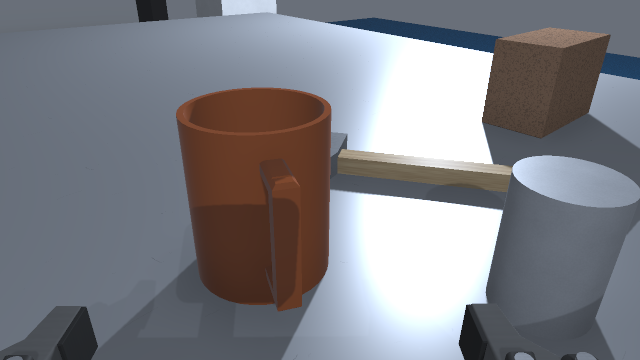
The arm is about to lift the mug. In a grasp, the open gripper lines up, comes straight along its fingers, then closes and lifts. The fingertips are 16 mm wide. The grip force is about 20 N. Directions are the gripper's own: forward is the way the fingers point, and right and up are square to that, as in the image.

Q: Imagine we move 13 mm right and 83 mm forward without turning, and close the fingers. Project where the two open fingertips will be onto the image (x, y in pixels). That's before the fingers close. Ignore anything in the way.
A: (201, 191) and (436, 191)

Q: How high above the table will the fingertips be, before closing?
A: 74 mm

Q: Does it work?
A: Yes.

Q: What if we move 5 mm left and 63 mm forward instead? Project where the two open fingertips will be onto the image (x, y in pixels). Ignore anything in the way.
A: (146, 214) and (405, 213)

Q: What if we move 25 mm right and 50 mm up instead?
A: (150, 173) and (591, 172)
